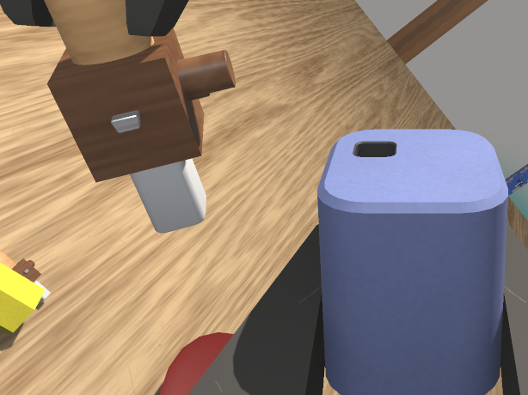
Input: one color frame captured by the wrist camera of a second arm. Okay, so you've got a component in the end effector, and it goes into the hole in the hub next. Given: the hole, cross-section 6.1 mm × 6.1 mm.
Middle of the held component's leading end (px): (182, 213)
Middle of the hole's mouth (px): (375, 148)
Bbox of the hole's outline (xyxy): [353, 141, 395, 156]
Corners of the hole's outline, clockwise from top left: (357, 141), (395, 141), (394, 156), (353, 156)
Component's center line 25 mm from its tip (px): (100, 19)
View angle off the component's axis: 54°
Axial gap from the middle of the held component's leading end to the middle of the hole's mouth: 1.1 mm
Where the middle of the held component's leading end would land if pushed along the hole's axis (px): (183, 222)

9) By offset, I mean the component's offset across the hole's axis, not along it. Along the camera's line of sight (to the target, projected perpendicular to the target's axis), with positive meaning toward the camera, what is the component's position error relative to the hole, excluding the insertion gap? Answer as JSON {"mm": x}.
{"mm": 18.5}

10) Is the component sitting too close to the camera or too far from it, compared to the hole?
Too close

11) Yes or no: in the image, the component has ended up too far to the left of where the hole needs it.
Yes

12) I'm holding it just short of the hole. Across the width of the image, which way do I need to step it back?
To the right.

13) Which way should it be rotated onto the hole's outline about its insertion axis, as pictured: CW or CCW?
CW

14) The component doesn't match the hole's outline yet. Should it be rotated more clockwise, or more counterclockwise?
It should be rotated more clockwise.

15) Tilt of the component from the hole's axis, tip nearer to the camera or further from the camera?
Further

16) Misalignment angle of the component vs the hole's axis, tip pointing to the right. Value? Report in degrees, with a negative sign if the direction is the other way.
10

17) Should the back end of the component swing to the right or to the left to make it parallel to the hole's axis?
Right
